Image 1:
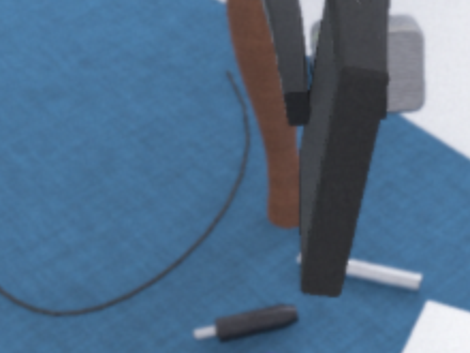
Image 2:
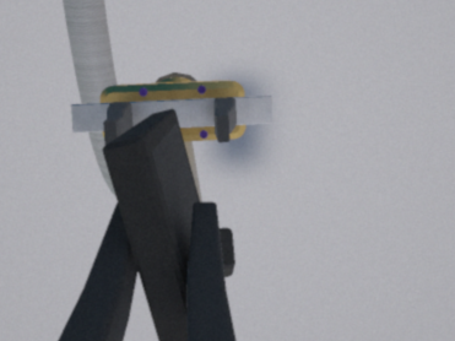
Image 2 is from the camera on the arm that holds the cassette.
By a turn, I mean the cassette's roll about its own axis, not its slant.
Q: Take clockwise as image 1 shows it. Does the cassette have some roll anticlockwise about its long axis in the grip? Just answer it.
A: no
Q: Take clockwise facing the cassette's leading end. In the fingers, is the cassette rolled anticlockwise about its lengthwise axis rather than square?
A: no
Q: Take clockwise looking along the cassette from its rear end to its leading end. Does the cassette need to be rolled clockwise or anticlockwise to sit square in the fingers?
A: clockwise
